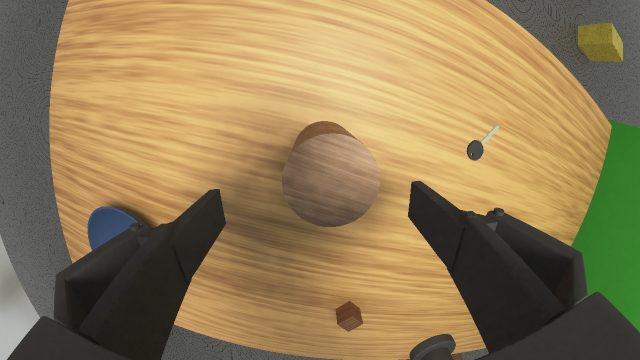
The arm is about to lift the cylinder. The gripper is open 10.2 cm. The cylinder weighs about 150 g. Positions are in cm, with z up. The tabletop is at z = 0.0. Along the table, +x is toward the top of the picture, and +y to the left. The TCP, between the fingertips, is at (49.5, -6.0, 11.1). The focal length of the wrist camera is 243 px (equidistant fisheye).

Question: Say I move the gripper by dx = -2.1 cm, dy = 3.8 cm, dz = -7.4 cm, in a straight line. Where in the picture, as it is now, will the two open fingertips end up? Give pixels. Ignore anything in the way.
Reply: (214, 193) and (330, 189)

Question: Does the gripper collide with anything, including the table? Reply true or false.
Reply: true

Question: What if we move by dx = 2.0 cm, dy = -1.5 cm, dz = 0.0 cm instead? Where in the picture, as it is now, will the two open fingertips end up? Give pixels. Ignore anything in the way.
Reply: (244, 171) and (438, 164)

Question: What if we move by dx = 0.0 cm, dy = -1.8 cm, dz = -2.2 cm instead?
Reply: (262, 192) and (422, 185)

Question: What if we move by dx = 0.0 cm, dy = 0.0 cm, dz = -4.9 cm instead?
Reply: (245, 179) and (385, 173)

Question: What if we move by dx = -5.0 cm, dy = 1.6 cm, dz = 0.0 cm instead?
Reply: (214, 276) and (373, 273)
